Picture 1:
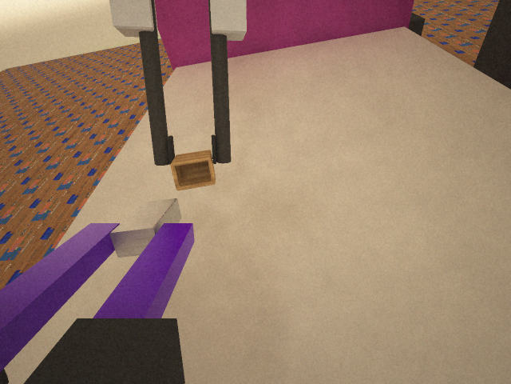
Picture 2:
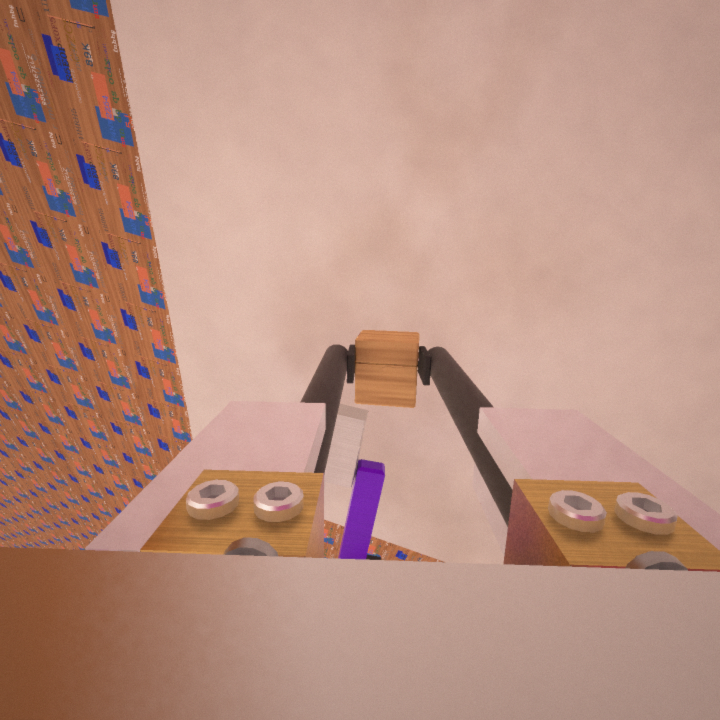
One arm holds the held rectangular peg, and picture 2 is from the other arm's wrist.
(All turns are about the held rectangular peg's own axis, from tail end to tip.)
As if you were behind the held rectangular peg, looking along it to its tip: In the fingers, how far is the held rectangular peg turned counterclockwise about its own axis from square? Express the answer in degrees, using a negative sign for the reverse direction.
+7
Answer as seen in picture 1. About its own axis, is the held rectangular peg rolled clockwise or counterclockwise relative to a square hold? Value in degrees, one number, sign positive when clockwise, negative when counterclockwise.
-7
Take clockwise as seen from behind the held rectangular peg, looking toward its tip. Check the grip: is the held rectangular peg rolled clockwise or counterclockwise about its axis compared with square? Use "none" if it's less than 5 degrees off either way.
Counterclockwise
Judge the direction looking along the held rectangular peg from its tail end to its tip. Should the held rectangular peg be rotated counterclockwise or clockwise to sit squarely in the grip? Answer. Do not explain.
Clockwise
